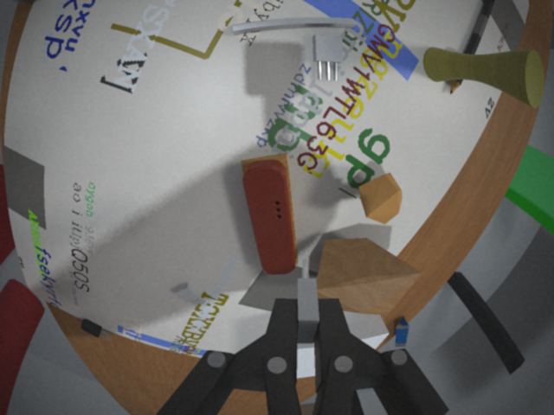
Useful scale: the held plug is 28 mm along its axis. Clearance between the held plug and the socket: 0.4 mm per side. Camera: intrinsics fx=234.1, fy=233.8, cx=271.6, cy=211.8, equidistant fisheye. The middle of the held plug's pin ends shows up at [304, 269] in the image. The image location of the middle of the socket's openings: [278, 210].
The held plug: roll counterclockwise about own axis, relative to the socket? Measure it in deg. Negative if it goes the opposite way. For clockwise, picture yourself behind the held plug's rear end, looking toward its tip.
-6
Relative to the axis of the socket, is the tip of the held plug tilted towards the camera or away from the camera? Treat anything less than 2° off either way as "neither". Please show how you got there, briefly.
Tip at [304, 269]
20 mm back along its center line: [305, 312]
If it were straight, that would be at [305, 312]
The difference has a component of 0.0 px towards the camera
At about 1.62 px/mm, that's 0.0 / 1.62 = 0.0 mm
Its rear end leans asin(0.0 / 20) = 0° that way
Answer: neither
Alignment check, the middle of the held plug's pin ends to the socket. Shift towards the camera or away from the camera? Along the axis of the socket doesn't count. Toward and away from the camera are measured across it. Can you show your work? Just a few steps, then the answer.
Tip at [304, 269], socket at [278, 210]
Gap along the axis ≈ 60.8 mm
Pushed straight in, it lands at [300, 195]
Its miss has a component of 15.3 px towards the camera
Scale that way ≈ 1.41 px/mm
Offset = 15.3 / 1.41 = 10.9 mm
Answer: away
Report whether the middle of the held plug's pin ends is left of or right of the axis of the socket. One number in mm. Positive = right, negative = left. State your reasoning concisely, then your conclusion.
Tip at [304, 269], socket at [278, 210]
Gap along the axis ≈ 60.8 mm
Pushed straight in, it lands at [300, 195]
Its miss has a component of 21.8 px right
Scale that way ≈ 1.63 px/mm
Offset = 21.8 / 1.63 = 13.4 mm
Answer: 13.4
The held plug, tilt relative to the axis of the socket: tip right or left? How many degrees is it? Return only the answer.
0°
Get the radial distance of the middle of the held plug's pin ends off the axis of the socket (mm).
17.2
